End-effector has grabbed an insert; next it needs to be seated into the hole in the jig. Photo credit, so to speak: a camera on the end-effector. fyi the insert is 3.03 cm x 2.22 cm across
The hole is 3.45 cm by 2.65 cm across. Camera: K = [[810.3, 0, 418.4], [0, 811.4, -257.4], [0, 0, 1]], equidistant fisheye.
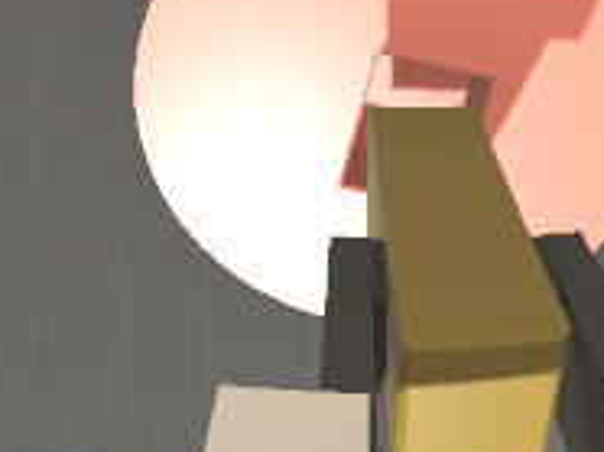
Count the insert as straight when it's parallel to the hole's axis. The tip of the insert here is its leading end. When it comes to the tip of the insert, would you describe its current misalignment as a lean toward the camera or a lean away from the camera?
Toward
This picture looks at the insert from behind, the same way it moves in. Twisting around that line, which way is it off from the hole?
Counterclockwise.
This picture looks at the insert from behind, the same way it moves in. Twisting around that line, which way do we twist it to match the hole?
Clockwise.
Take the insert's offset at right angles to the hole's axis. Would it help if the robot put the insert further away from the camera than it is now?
No
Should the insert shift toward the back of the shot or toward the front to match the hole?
Toward the front
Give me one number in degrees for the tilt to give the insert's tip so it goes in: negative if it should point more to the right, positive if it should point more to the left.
-2°
